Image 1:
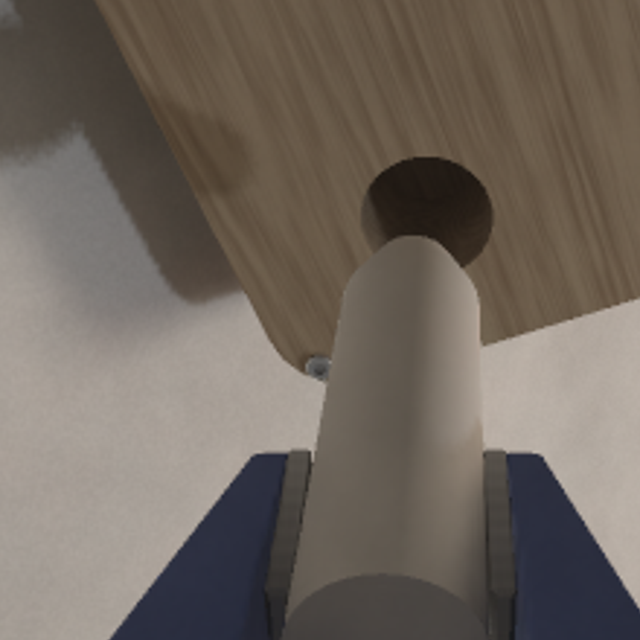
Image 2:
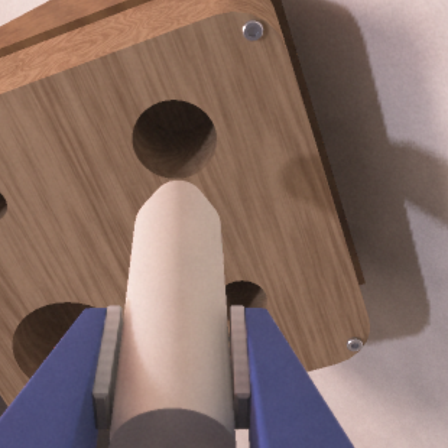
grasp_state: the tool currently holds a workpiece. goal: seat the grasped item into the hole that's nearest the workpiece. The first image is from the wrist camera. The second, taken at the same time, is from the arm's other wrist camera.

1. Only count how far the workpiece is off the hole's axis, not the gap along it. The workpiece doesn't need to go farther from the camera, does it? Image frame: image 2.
No, it doesn't.
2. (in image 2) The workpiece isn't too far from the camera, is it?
Yes, it is.
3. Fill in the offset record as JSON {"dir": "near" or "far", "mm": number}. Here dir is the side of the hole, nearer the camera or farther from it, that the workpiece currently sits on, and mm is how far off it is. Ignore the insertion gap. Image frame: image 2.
{"dir": "far", "mm": 3.3}
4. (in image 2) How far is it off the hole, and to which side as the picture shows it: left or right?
1.7 mm to the right
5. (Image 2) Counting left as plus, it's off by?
-1.7 mm
